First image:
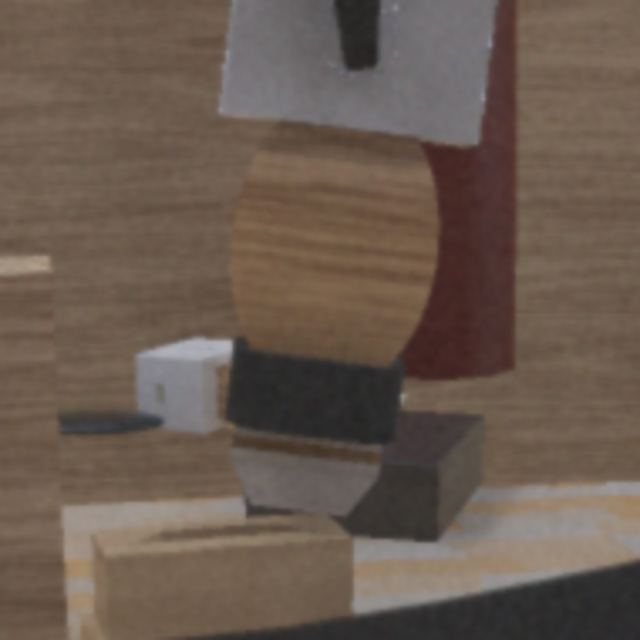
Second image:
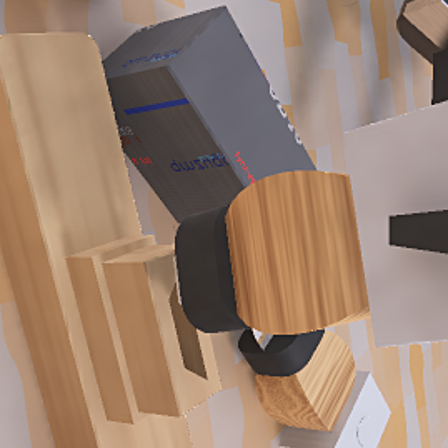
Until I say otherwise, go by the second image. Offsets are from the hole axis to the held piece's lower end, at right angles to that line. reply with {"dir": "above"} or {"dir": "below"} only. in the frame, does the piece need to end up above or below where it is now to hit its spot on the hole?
{"dir": "below"}
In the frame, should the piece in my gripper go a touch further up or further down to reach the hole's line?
down
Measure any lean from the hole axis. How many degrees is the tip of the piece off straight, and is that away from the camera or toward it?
3.3°, away from the camera
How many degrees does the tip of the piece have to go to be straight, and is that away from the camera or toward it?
3.3°, toward the camera
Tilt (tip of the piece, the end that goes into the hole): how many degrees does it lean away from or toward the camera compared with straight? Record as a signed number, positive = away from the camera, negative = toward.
3.3°
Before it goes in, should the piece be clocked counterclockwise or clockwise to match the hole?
counterclockwise
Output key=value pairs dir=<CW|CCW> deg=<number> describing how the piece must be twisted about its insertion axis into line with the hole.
dir=CCW deg=14.8
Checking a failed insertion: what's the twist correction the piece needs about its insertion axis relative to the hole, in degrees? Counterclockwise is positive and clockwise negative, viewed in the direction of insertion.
14.8°
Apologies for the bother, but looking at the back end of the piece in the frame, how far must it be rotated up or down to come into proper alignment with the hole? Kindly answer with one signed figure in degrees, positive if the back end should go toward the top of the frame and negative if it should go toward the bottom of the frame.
-7.3°
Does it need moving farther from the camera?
Yes.
